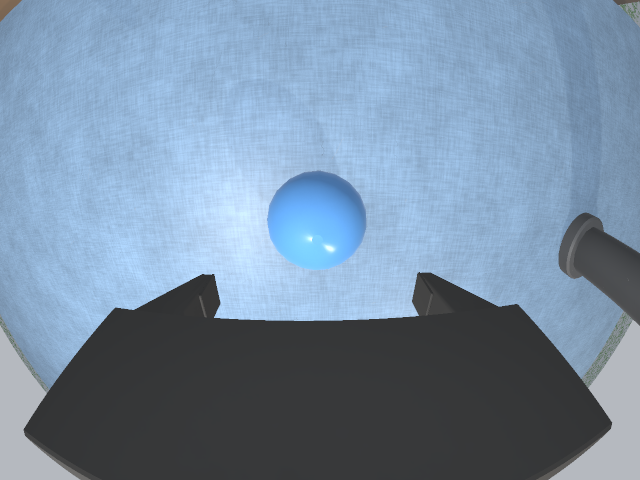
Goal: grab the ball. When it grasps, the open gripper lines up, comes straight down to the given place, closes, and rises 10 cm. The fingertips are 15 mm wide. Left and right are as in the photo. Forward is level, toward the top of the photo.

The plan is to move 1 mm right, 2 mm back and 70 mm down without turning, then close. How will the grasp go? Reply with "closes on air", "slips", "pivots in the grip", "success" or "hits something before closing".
slips

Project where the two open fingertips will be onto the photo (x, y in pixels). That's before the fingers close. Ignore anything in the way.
(252, 232) and (380, 231)

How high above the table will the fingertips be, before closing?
59 mm
